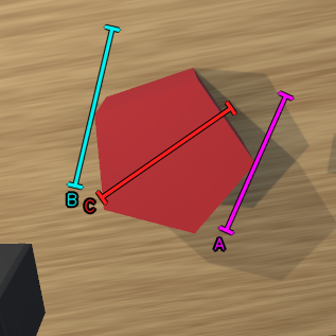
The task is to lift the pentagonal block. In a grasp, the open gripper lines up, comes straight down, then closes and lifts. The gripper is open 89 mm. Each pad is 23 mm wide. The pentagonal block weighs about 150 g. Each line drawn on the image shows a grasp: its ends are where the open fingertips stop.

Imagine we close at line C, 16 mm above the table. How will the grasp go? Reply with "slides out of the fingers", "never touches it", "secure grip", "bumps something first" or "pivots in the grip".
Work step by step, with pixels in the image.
Open fingertips: [101, 197] and [230, 108]
Way in: clear.
The fingers overlap it by 22 mm from their tips.
Width at the pads: 77 mm
Once gripped, the pads press on it head-on.
Weight: about 150 g
Center of mass: [169, 151], 4 mm horizontally from the middle of where it's gripped
The pads can hold that.
Answer: secure grip
